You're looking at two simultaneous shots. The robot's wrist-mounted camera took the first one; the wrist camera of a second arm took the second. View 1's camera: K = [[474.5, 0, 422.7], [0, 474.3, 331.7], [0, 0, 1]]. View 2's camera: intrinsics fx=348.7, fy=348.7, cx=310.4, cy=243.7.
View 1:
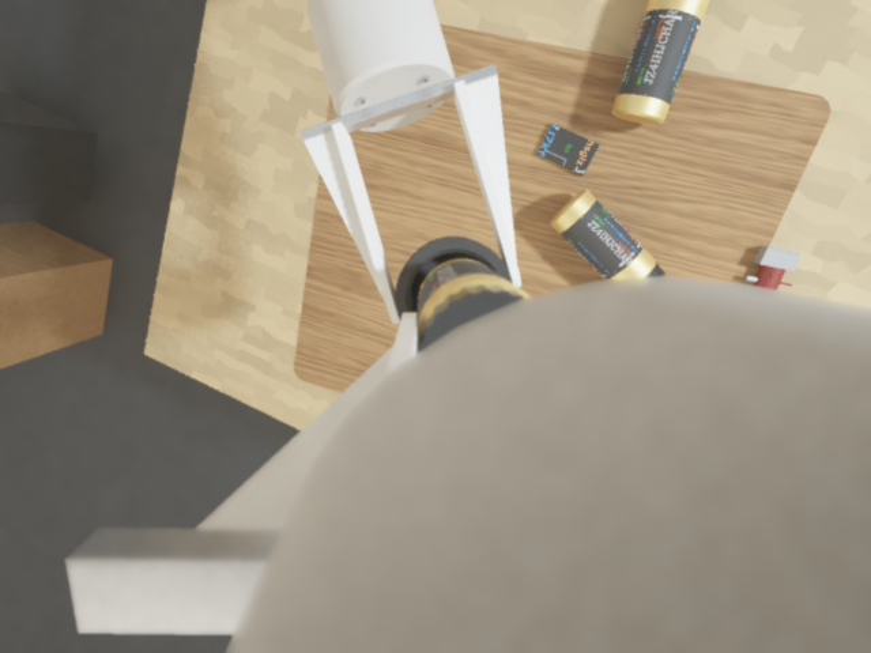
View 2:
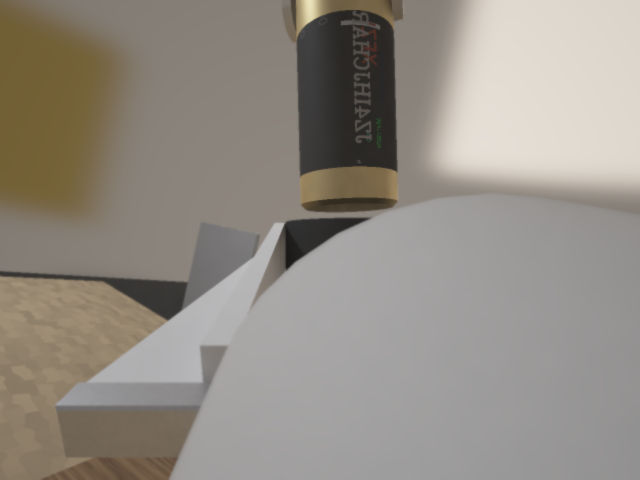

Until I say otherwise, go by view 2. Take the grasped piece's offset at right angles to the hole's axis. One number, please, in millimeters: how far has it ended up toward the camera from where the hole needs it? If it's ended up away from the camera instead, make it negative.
-1 mm
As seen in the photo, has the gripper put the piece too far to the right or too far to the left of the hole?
It has put it too far to the left.
